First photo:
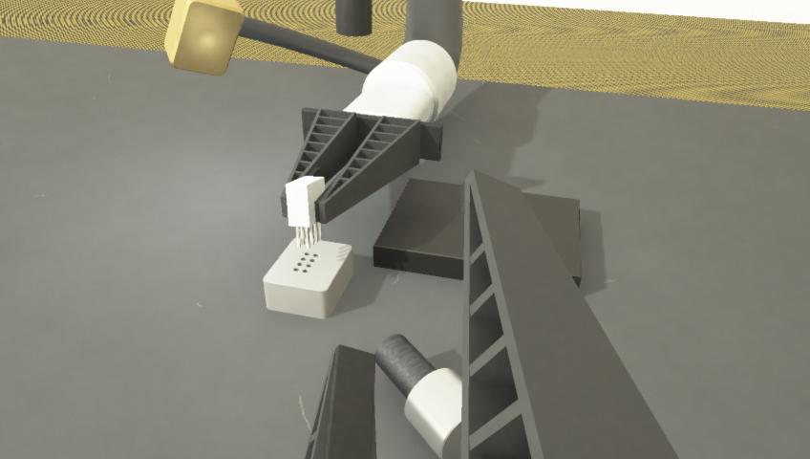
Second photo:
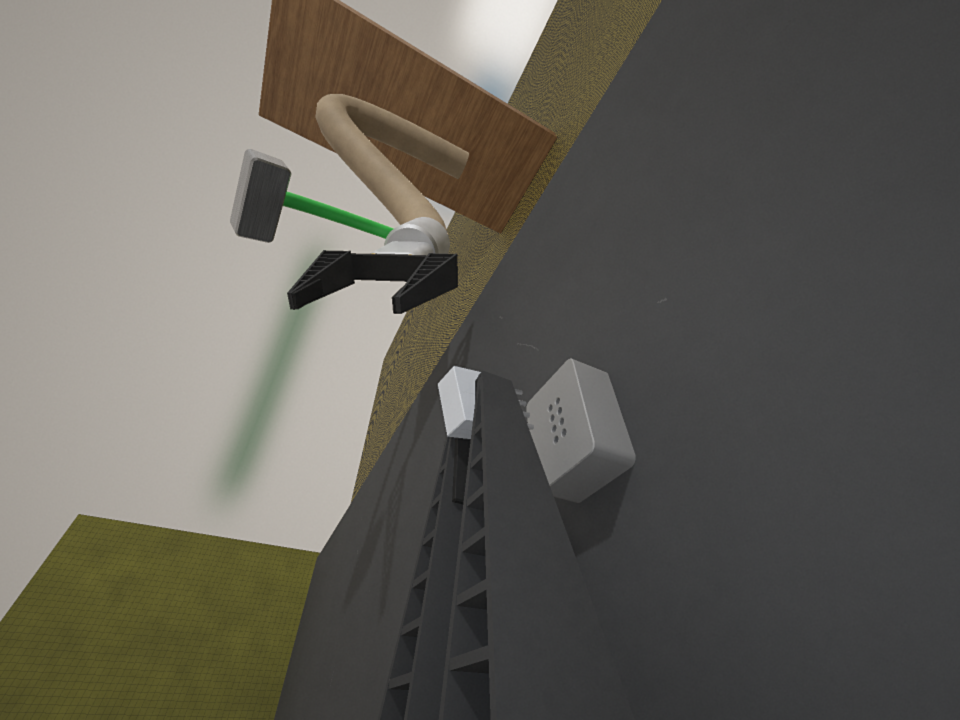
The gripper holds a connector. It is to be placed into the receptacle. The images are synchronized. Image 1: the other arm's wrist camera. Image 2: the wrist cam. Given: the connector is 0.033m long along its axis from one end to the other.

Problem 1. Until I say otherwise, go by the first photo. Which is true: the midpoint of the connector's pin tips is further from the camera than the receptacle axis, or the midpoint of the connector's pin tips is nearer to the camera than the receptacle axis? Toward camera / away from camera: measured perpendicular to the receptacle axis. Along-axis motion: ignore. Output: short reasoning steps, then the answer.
The first photo: tip at [309, 243], receptacle at [306, 262]
The second photo: tip at [522, 412], receptacle at [556, 420]
Let g be the gap along the axis, d the offset away from the first photo's camera, and s the offset to the right in the first photo
s ≈ 2.6 mm
In the first photo it looks 9.6 mm out along the axis: 0.83 g + 0.56 d = 9.6
In the second photo it looks 13.0 mm out along the axis: 0.85 g - 0.5 d + 0.19 s = 13.0
Solving: g = 13.2 mm, d = -2.5 mm
=> nearer
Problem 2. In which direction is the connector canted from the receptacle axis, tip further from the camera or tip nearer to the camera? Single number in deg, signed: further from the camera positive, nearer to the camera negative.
-16
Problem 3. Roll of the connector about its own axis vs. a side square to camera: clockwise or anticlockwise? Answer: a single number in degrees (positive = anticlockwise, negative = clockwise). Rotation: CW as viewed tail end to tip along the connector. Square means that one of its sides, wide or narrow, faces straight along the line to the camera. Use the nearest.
-26
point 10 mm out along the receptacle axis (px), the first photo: [305, 246]
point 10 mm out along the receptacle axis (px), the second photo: [534, 412]
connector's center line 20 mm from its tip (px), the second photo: [480, 405]
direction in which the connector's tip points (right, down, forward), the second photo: [0.80, 0.20, 0.56]
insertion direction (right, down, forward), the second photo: [0.89, 0.32, 0.33]
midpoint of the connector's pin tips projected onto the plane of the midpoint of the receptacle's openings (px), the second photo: [551, 422]
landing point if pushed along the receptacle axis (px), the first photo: [311, 264]
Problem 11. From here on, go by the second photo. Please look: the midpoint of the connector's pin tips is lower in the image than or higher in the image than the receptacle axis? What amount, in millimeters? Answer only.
lower, 1.4 mm
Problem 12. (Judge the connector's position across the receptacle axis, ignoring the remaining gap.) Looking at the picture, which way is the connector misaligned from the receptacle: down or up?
Down
